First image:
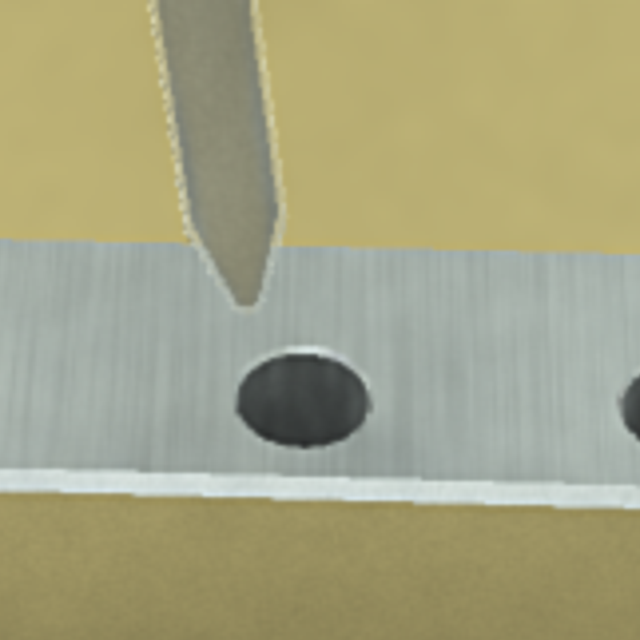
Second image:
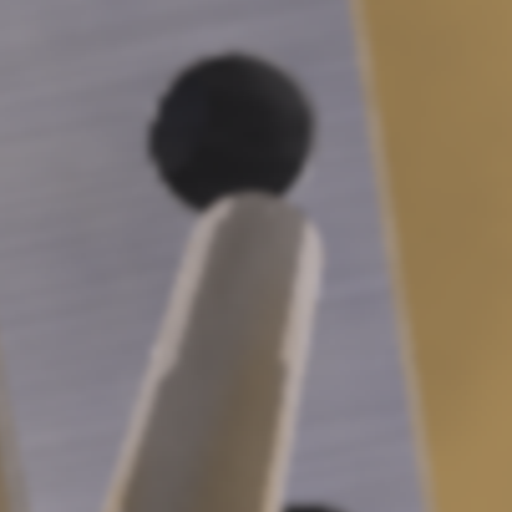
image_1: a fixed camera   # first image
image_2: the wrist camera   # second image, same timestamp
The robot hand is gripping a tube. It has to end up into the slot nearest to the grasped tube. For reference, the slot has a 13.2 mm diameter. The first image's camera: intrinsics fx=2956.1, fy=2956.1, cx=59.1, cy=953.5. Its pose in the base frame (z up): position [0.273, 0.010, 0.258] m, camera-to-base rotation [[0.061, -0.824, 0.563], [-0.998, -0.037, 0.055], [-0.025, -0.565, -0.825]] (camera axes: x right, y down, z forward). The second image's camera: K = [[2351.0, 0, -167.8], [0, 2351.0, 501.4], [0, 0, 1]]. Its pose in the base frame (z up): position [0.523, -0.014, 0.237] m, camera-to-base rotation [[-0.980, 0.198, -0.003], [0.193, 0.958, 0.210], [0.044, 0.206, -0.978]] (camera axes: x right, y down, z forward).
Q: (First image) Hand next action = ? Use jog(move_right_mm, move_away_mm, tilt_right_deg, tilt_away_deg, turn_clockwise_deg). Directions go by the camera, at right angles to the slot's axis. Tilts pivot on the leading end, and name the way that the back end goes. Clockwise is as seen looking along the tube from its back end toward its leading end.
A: jog(5.7, -0.7, 10, -19, 0)
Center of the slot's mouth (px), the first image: [303, 396]
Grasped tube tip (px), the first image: [248, 309]
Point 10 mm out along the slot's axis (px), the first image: [307, 321]
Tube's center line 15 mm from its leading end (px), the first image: [226, 162]
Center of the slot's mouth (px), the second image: [233, 136]
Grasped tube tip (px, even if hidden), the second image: [263, 219]
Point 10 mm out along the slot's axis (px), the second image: [260, 143]
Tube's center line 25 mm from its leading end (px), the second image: [235, 335]
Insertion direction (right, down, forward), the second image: [-0.04, -0.21, 0.98]
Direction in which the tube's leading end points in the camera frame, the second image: [0.24, -0.42, 0.88]
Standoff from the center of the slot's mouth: 10.6 mm
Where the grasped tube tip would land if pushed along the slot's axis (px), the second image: [234, 208]
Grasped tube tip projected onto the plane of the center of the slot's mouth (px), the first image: [245, 388]
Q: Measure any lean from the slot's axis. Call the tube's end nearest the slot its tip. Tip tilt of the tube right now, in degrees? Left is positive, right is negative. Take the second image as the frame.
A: -16.1°
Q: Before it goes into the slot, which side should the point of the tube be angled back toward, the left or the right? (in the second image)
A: It should be angled back toward the left.
